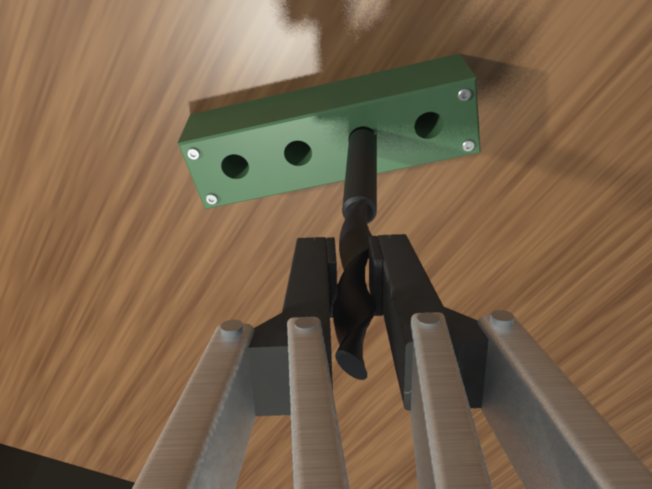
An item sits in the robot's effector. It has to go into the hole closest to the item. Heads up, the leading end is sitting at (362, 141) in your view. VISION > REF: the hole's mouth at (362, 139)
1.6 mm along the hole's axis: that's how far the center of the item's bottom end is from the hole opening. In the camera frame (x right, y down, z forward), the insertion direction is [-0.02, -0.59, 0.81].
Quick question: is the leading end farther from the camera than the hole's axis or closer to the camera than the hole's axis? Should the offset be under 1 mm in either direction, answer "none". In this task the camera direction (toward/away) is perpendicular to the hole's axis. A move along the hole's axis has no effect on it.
none
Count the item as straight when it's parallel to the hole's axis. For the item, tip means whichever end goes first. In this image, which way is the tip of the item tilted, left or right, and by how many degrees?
Right, 6 degrees
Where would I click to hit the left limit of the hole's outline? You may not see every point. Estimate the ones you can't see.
(348, 142)
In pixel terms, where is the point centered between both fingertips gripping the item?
(352, 262)
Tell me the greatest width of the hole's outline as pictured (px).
29
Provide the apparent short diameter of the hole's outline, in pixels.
26
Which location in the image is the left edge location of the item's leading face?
(351, 142)
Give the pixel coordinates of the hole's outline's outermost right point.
(376, 136)
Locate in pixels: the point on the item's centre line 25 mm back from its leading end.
(361, 169)
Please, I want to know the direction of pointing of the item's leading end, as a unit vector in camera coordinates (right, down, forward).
[0.08, -0.59, 0.80]
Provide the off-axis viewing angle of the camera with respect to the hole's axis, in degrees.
26
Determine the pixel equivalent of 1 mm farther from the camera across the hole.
2.2
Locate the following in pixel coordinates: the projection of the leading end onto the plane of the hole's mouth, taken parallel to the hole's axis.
(362, 139)
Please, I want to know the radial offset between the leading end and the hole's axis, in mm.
0.0
